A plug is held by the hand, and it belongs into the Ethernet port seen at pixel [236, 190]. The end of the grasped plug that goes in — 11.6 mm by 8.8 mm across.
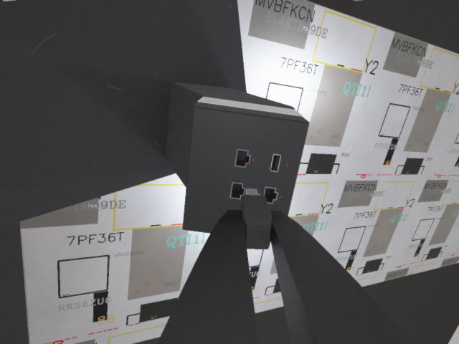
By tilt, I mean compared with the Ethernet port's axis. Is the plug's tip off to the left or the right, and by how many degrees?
The left, 2°

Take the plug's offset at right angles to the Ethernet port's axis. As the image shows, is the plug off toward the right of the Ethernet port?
Yes

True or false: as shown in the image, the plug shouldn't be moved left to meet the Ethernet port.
False

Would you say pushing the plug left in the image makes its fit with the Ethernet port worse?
No

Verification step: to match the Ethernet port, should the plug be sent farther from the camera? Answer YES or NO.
YES

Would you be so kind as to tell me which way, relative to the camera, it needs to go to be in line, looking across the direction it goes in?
Away from the camera

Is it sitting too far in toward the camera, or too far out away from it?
Too far in toward the camera

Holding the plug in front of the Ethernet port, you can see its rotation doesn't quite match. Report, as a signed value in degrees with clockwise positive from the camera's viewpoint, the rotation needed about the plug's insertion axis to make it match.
+6 degrees

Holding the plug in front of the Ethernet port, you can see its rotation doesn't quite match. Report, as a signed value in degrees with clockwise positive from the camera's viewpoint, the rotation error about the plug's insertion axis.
-6 degrees

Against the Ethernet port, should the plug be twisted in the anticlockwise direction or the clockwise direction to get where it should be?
clockwise
